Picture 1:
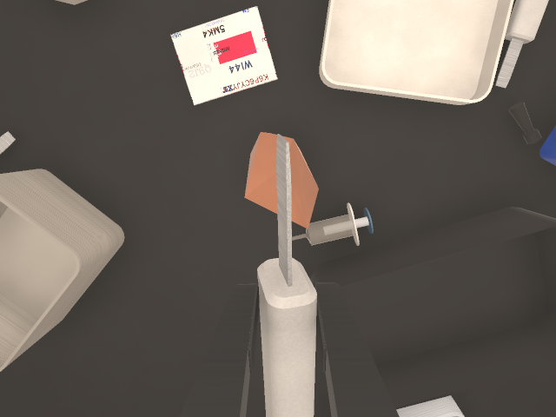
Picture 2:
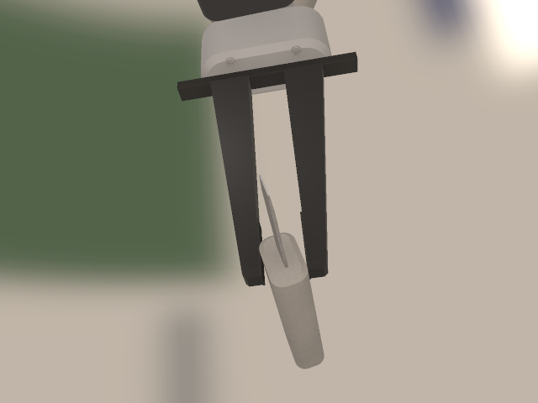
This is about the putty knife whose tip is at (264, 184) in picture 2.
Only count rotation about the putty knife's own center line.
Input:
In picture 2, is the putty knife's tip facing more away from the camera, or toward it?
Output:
Toward

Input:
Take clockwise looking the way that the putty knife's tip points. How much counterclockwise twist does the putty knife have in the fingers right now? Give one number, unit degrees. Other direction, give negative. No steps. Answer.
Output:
-14
